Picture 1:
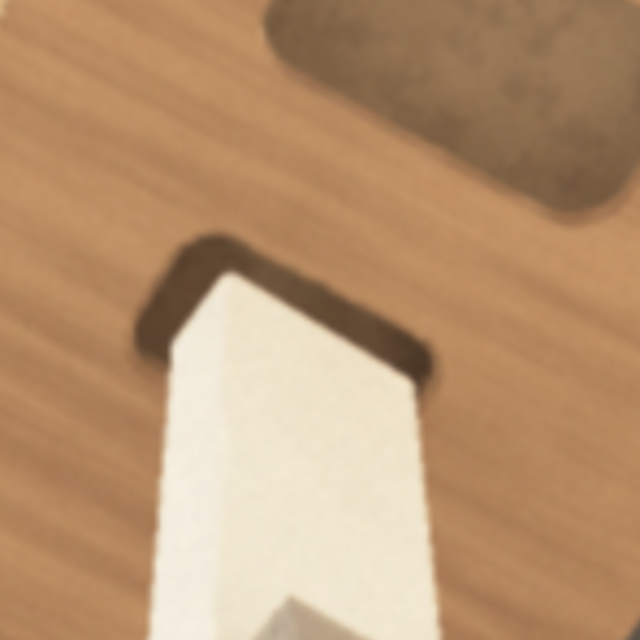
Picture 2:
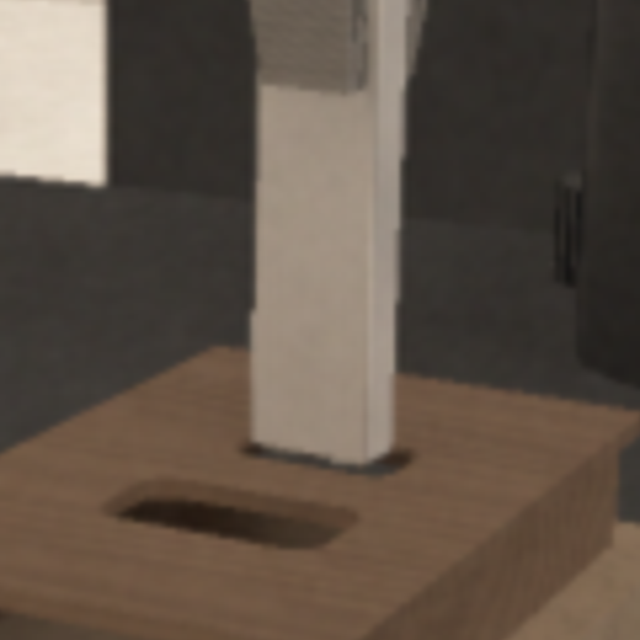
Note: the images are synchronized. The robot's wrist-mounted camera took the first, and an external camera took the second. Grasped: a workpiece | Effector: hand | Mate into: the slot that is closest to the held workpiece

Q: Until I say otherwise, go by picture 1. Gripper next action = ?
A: Twist the workpiece 4° counterclockwise, as seen from its back end. Then guide it straight in.

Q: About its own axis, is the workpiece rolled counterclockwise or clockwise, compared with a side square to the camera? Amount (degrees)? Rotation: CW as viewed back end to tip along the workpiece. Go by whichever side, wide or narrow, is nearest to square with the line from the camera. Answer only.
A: 35° clockwise
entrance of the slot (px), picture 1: [283, 357]
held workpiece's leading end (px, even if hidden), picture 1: [293, 363]
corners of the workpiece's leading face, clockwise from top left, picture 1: [230, 278], [404, 383], [355, 446], [182, 343]
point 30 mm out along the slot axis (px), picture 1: [283, 603]
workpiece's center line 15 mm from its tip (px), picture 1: [295, 475]
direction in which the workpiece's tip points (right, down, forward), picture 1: [0.00, -0.40, 0.92]
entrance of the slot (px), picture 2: [327, 451]
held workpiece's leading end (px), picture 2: [321, 449]
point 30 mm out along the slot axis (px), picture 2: [335, 203]
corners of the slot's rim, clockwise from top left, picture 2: [231, 451], [273, 427], [421, 452], [383, 477]
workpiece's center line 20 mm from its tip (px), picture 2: [325, 285]
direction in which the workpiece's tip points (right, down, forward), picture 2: [-0.04, 0.95, 0.31]
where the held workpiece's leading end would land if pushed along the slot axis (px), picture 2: [320, 450]
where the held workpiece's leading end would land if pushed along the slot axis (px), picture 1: [293, 362]
